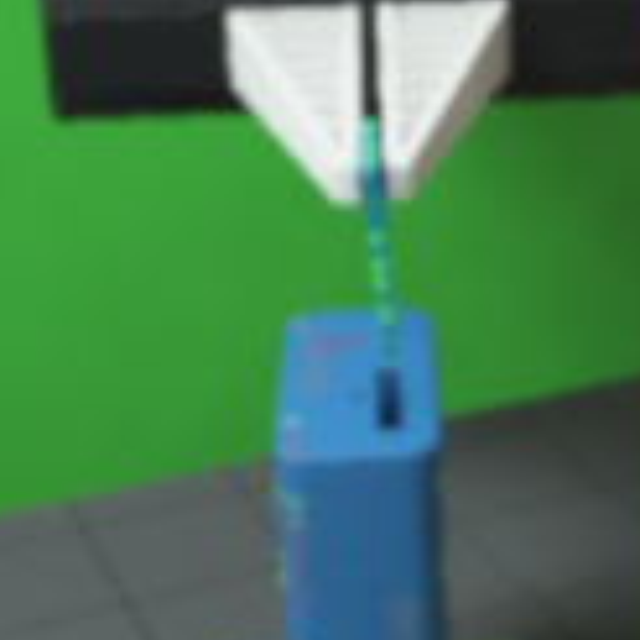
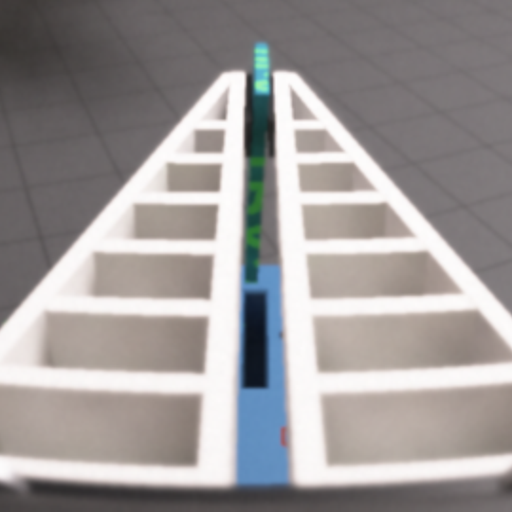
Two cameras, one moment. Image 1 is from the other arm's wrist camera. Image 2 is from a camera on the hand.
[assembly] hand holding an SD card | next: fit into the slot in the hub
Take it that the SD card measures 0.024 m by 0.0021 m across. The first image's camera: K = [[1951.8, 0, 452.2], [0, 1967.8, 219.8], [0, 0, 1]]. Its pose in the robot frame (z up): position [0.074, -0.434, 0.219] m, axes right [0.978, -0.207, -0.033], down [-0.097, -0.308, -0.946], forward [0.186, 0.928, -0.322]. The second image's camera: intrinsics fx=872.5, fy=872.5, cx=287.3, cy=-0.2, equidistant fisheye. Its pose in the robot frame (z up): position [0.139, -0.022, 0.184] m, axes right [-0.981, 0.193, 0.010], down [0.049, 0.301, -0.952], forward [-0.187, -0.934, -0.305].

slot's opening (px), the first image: (389, 396)
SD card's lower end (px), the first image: (389, 331)
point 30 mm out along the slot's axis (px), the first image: (382, 225)
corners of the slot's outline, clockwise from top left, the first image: (377, 366), (401, 364), (403, 428), (378, 429)
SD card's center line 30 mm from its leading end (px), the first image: (370, 157)
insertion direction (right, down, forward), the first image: [0.03, 0.95, 0.32]
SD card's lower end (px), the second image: (251, 245)
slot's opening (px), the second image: (254, 335)
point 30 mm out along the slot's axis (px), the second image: (252, 185)
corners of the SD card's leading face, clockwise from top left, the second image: (245, 212), (257, 212), (257, 284), (244, 283)
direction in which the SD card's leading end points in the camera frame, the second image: [-0.06, 0.97, 0.24]
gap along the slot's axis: 14 mm
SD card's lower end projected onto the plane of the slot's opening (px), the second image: (252, 311)
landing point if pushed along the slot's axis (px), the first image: (392, 412)

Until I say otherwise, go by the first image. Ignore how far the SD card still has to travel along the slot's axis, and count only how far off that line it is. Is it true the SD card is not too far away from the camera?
Yes

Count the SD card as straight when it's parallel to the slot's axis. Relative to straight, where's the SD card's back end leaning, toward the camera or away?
It's leaning toward the camera.

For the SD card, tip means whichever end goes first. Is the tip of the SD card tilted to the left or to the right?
The tip is tilted to the right.

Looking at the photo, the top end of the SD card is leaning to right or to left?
left

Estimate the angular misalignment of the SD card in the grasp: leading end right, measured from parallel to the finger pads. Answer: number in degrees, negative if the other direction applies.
3

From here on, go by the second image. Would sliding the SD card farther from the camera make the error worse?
Yes

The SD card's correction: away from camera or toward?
Toward the camera.
